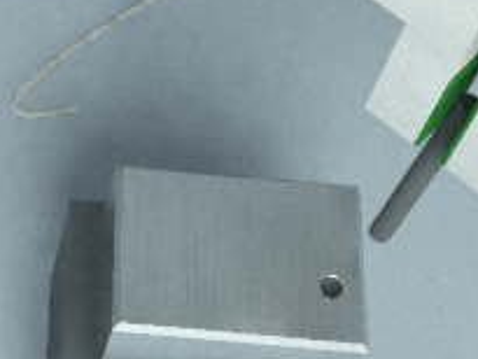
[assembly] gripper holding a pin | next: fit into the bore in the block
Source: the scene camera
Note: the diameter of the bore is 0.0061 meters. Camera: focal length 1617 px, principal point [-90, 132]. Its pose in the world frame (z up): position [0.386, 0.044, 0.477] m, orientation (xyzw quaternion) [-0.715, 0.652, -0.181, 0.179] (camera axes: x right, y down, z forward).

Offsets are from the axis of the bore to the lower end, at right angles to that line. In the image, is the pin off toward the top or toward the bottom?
Top

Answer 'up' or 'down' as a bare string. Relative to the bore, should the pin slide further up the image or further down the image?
down

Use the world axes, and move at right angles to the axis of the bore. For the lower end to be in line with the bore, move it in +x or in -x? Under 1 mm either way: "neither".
-x

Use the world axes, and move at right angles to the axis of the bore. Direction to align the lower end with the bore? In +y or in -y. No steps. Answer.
+y

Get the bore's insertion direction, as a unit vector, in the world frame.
[0.00, 0.00, -1.00]

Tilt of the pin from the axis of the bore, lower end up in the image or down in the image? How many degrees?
1° up

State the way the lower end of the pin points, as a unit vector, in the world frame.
[0.01, 0.02, -1.00]

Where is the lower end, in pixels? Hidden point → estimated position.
[379, 233]

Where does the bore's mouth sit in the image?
[331, 287]

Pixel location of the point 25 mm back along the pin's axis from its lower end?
[409, 189]

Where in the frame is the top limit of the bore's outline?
[329, 276]

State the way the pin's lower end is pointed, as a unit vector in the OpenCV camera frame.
[-0.04, 0.48, 0.88]

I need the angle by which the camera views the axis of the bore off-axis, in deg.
29

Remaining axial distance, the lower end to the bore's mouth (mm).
10 mm

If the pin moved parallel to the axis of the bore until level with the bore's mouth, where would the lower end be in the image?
[368, 250]

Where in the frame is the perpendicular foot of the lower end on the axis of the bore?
[341, 270]

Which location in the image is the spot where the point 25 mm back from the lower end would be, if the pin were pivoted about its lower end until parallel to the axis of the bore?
[408, 188]
